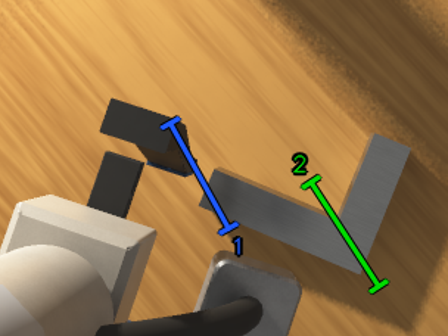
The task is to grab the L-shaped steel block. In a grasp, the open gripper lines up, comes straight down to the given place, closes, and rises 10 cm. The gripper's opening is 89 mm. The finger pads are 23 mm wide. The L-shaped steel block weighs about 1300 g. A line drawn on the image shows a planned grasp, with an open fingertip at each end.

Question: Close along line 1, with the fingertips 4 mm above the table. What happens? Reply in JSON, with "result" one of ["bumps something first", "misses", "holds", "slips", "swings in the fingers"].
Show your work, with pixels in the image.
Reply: Open fingertips: (170, 123) and (228, 228)
Way in: clear.
The fingers overlap it by 27 mm from their tips.
They meet a corner or a slope.
That's too steep for friction to hold.
Answer: {"result": "slips"}
